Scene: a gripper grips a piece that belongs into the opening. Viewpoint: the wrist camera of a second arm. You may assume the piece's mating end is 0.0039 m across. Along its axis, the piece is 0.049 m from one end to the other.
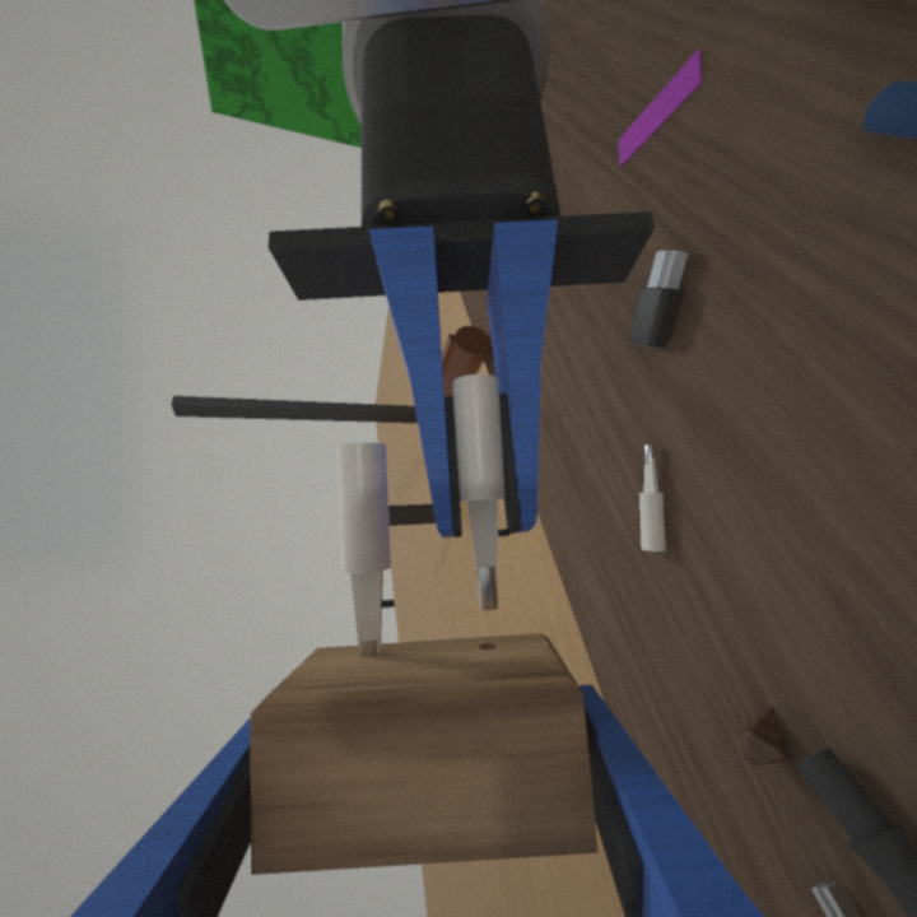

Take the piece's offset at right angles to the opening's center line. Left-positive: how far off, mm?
-1 mm
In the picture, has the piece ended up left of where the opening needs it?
No
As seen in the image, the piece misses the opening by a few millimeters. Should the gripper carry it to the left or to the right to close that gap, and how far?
To the left, 1 mm
